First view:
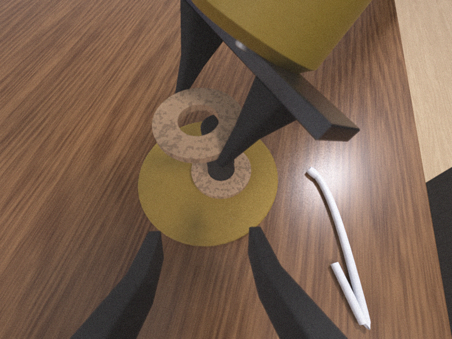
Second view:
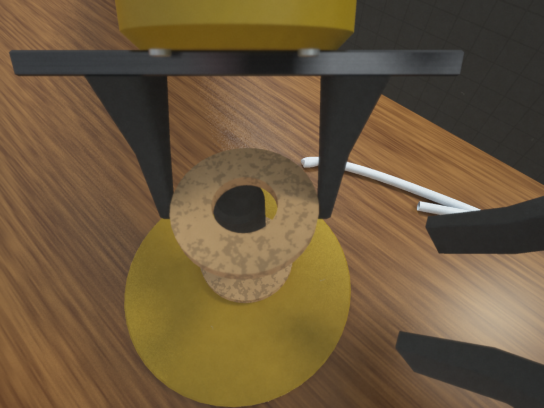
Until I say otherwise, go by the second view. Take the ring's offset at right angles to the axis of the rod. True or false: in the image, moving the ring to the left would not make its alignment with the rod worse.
True
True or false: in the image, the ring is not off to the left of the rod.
True
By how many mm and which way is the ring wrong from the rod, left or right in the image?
2.1 mm right
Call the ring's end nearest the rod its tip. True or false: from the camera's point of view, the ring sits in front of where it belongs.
True
